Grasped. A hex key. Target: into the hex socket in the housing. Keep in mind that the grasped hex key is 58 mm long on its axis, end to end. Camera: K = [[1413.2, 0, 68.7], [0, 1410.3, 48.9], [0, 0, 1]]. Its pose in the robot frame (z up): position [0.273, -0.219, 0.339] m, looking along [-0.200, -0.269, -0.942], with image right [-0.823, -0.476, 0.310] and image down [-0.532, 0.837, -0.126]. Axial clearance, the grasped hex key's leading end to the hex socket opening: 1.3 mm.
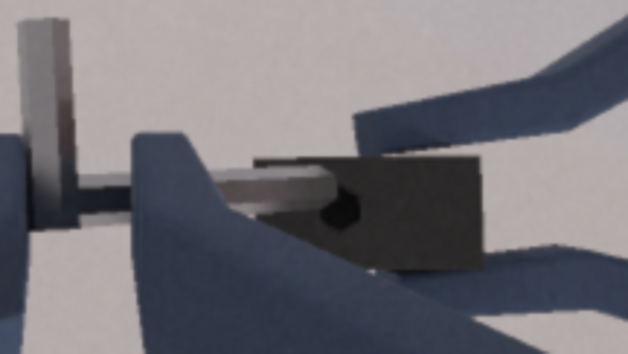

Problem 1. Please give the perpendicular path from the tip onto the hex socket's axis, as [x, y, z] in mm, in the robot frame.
[-3.4, 1.6, 1.0]
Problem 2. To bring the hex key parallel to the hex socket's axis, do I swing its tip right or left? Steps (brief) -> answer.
Tip at (321, 187)
50 mm back along its center line: (84, 200)
If it were straight, that would be at (326, 197)
The difference has a component of 247.0 px left
At about 9.62 px/mm, that's 247.0 / 9.62 = 25.7 mm
Its rear end leans asin(25.7 / 50) = 31° that way, so its tip points right
Answer: Left
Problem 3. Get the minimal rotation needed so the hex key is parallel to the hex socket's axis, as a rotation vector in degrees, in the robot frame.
[17, -26, 1]
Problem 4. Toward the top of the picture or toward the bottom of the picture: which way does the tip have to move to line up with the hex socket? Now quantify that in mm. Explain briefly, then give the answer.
Tip at (321, 187), hex socket at (340, 209)
Gap along the axis ≈ 1.3 mm
Pushed straight in, it lands at (321, 186)
Its miss has a component of 22.6 px toward the top of the picture
Scale that way ≈ 7.4 px/mm
Offset = 22.6 / 7.4 = 3.1 mm
Answer: Down, 3.1 mm
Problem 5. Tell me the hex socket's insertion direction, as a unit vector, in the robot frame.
[-0.37, -0.28, -0.88]
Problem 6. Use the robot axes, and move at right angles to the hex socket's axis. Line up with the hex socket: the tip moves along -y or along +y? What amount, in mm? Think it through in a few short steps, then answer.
Move right ≈ 2.4 mm, along [-0.77, -0.44, 0.46]
Move toward the bottom of the picture ≈ 3.1 mm, along [-0.52, 0.86, -0.05]
y: 2.4 × -0.44 + 3.1 × 0.86 = 1.6 mm
Answer: +y, 1.6 mm
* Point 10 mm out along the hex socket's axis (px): (341, 212)
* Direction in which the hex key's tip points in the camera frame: [0.65, 0.04, 0.76]
